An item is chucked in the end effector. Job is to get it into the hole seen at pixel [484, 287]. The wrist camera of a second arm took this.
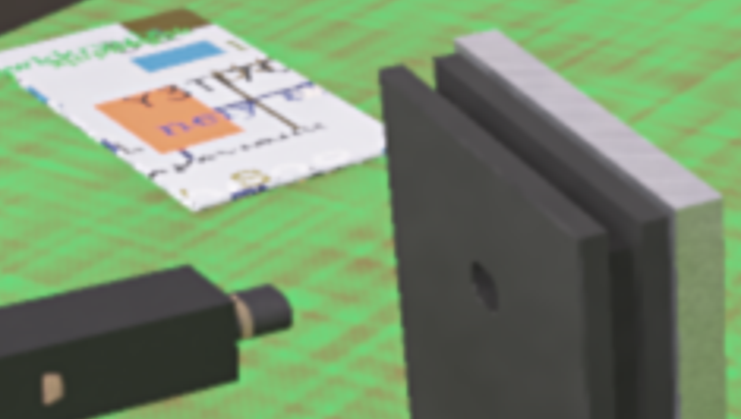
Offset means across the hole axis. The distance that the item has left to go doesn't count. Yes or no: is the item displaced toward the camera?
Yes

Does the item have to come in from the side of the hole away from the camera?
No

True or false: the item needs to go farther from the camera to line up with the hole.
True

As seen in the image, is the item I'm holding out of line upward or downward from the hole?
upward

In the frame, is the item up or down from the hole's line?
It's up from the line in the frame.

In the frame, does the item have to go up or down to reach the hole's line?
It has to go down in the frame.

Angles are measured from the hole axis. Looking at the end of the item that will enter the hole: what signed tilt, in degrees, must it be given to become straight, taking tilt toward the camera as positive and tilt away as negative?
9.2°
